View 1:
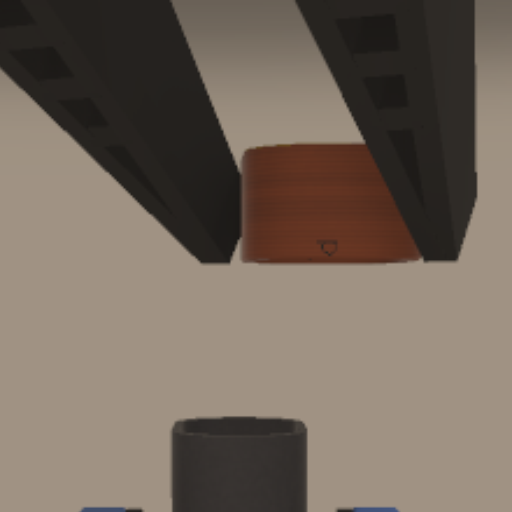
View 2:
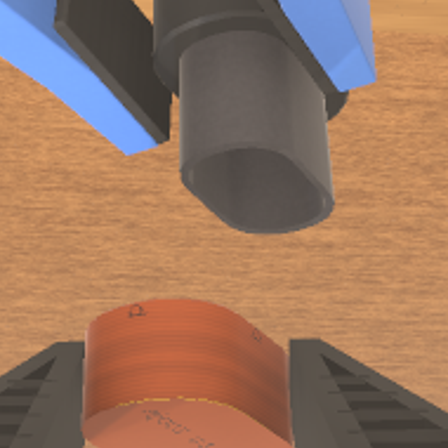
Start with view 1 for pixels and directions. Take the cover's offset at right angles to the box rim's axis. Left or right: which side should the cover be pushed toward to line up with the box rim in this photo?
left
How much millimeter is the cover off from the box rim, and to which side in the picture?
11 mm to the right
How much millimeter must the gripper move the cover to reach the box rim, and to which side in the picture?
11 mm to the left
